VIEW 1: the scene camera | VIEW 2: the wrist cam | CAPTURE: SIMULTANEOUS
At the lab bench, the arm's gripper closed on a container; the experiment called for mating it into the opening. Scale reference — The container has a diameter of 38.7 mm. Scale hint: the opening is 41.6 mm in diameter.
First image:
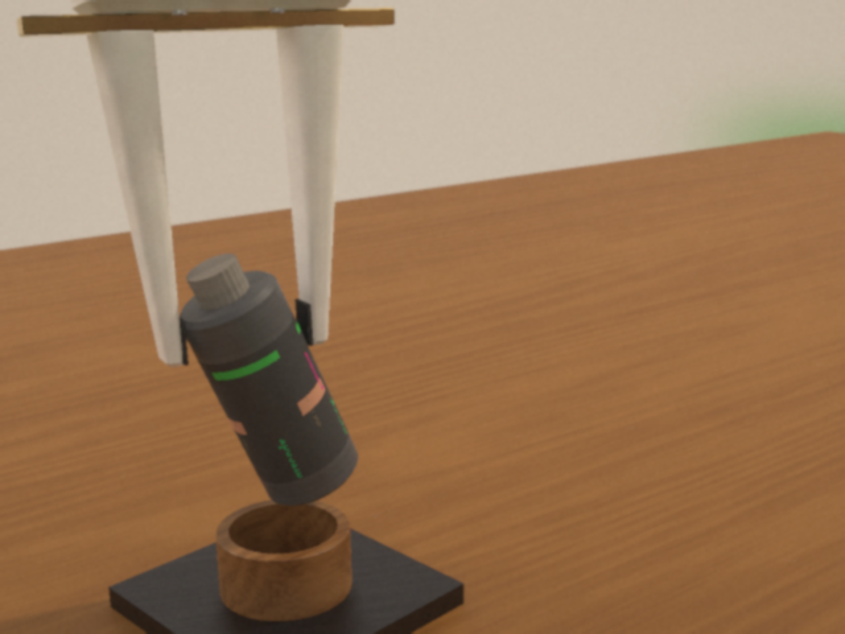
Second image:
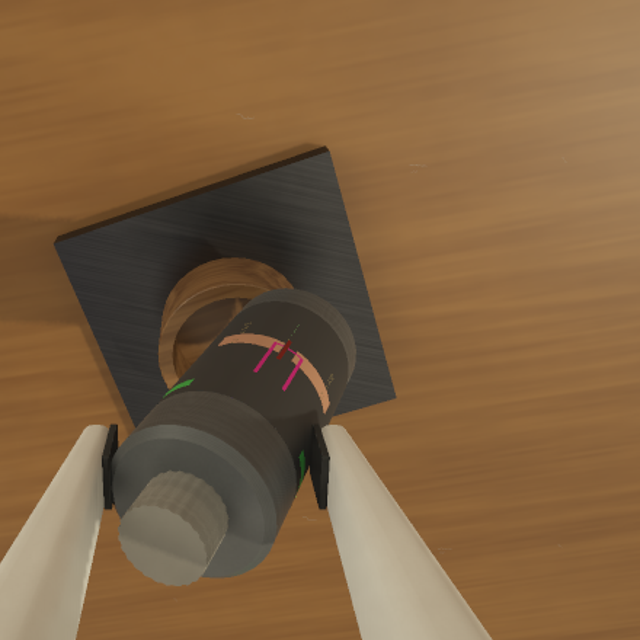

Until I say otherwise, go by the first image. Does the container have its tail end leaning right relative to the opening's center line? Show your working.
Leading end at [314, 476]
50 mm back along its center line: [263, 372]
If it were straight, that would be at [309, 355]
The difference has a component of 47.0 px left
At about 2.67 px/mm, that's 47.0 / 2.67 = 17.6 mm
Its tail end leans asin(17.6 / 50) = 21° that way, so its leading end points right
So: no
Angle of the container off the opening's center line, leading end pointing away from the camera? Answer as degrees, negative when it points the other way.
8
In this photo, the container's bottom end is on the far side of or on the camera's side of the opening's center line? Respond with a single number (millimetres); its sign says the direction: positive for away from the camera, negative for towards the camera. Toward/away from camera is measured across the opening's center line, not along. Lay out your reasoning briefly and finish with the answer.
The first image: leading end at [314, 476], opening at [283, 527]
The second image: leading end at [294, 345], opening at [235, 356]
Let g be the gap along the axis, d the offset away from the first image's camera, and s the offset to the right in the first image
s ≈ 12.9 mm
In the first image it looks 18.8 mm out along the axis: 0.89 g + 0.46 d - 0.01 s = 18.8
In the second image it looks -1.8 mm out along the axis: 0.45 g - 0.81 d + 0.37 s = -1.8
Solving: g = 13.3 mm, d = 15.5 mm
So: 15.5
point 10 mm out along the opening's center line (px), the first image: [282, 503]
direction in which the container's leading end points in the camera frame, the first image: [0.34, 0.84, 0.43]
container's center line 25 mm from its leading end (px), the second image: [269, 382]
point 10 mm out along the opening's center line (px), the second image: [236, 370]
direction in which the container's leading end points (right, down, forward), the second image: [0.38, -0.38, 0.84]
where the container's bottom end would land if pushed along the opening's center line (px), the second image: [289, 327]
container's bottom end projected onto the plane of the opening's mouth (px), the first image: [315, 507]
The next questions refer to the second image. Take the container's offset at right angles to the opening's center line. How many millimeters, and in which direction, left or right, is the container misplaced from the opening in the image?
18.9 mm, right
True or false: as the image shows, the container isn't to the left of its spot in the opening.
True
